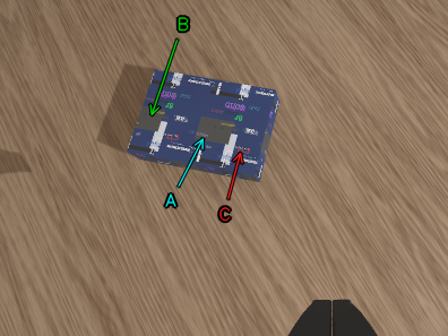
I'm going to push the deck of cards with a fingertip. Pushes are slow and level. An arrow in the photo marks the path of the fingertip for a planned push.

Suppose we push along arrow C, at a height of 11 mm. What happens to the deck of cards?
It slides, and turns counterclockwise by about 15° (seen from above).
